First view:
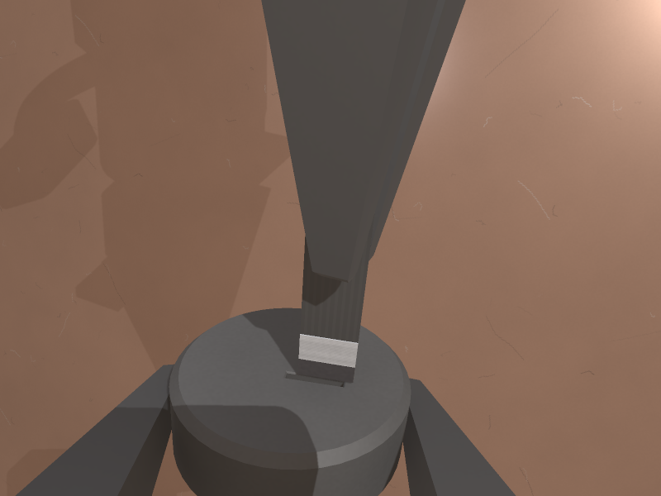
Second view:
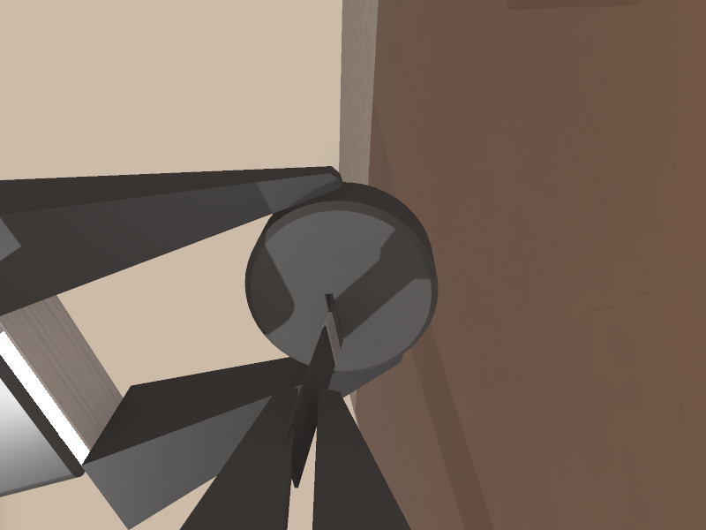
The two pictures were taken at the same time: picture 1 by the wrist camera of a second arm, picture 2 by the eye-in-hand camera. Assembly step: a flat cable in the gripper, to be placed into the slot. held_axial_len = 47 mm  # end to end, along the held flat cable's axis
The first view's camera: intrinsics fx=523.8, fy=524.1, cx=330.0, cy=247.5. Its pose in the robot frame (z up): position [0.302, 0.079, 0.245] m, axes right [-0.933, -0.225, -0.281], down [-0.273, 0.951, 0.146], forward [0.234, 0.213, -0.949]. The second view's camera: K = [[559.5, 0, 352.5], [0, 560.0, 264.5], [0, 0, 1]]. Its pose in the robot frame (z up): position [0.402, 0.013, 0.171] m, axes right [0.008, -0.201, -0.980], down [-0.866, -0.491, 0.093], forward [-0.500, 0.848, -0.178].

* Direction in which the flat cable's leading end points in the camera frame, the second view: [0.16, -0.45, 0.88]
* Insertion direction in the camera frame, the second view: [0.05, -0.44, 0.90]
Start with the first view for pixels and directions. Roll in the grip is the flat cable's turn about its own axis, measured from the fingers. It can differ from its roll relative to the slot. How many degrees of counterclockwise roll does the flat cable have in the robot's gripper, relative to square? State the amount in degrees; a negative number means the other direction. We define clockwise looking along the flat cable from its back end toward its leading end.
15
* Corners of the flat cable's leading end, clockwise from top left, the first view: (299, 369), (353, 378), (353, 382), (297, 373)
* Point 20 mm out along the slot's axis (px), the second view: (326, 361)
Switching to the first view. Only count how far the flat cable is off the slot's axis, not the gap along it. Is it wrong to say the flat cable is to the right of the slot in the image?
No
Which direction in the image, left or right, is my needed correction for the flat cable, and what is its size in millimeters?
Left, 2.1 mm
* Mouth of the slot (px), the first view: (314, 378)
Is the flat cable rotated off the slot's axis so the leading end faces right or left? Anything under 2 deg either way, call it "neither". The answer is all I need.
neither
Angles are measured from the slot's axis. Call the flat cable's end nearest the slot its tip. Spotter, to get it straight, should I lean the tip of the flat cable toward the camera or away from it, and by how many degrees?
Toward the camera, 6°
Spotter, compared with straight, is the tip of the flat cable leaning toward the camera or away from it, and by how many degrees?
Away from the camera, 6°
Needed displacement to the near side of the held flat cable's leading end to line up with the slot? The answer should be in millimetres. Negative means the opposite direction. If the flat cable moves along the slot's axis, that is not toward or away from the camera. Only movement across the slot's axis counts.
0.3
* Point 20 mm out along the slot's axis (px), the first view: (322, 290)
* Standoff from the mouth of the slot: 0.7 mm
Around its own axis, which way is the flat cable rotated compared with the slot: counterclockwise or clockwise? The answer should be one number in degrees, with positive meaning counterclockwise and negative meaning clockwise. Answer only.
-1
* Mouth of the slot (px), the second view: (333, 314)
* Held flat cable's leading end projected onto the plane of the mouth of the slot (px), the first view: (325, 378)
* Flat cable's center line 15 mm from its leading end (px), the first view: (331, 316)
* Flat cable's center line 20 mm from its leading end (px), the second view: (320, 372)
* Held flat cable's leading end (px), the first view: (325, 376)
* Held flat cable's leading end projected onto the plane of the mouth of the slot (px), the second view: (337, 321)
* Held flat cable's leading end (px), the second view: (337, 322)
